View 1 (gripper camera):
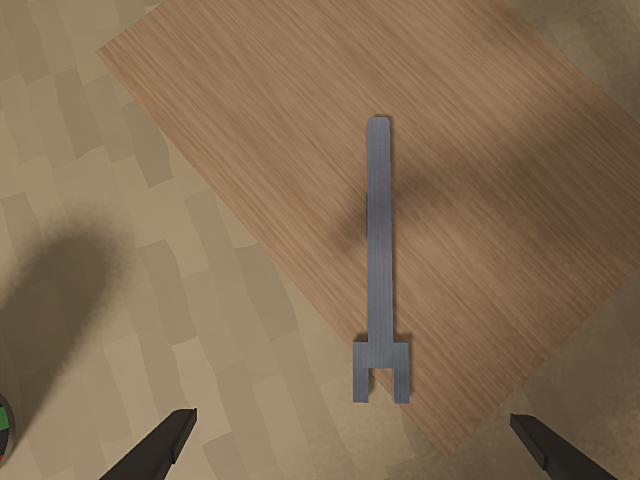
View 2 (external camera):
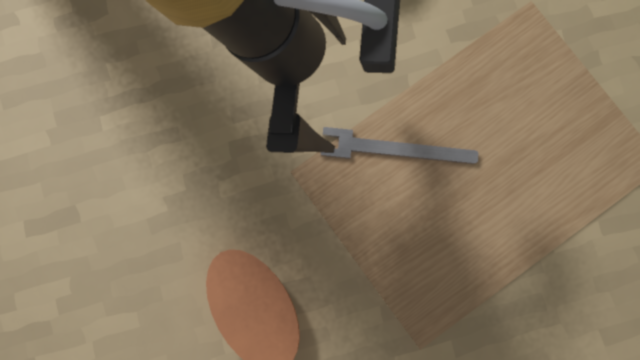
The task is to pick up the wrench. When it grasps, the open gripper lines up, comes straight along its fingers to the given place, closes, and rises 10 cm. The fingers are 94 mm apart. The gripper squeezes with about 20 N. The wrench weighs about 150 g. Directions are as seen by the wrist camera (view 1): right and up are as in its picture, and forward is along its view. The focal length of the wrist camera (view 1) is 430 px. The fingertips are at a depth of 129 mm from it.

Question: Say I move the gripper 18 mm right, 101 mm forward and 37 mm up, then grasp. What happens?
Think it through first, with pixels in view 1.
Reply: Open fingertips: (284, 268) and (459, 270)
Their height above the table: 12 mm
Way in: clear.
Between the pads: nothing. They close 3 mm short of it.
Answer: The fingers miss it, and close on air.
